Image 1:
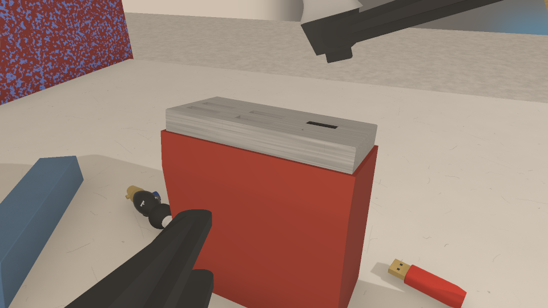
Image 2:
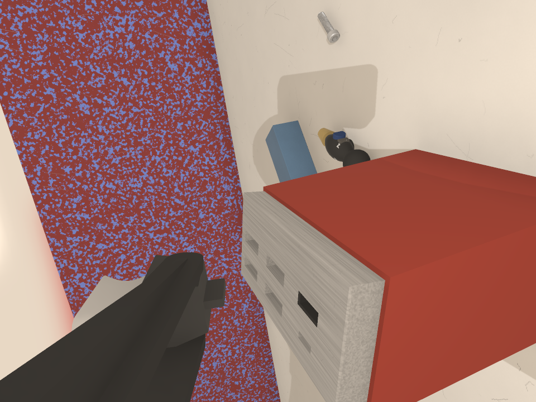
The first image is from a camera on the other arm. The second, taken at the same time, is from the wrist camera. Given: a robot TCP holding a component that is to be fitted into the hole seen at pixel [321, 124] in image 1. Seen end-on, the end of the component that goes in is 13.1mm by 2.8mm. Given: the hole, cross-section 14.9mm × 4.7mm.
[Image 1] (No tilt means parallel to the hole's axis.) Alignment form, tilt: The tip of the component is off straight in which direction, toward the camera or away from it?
The tip is off straight by 5° away from the camera.
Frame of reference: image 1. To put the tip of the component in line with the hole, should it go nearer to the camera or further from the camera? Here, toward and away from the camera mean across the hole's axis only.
nearer
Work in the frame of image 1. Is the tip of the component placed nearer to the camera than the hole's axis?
no
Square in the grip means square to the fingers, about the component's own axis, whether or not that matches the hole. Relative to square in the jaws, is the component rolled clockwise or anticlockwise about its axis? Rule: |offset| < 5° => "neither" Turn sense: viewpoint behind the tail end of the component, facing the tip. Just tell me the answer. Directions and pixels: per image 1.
clockwise
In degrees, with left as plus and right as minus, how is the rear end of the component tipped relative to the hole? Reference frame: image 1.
+20°
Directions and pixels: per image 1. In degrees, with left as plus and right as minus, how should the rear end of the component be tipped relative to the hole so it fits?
-20°
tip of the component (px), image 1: (340,60)
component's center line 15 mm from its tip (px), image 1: (333,31)
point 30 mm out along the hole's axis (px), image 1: (329,66)
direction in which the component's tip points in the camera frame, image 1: [0.28, 0.89, 0.36]
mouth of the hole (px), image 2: (307,308)
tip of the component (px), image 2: (224,291)
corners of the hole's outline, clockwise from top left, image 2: (299,292), (317,313), (316,325), (298,303)
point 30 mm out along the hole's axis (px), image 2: (229,322)
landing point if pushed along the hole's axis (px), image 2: (312,278)
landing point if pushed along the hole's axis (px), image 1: (332,120)
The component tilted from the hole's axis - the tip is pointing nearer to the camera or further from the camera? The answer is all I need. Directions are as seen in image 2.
nearer
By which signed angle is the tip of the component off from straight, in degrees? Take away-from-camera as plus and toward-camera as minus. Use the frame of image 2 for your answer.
-20°
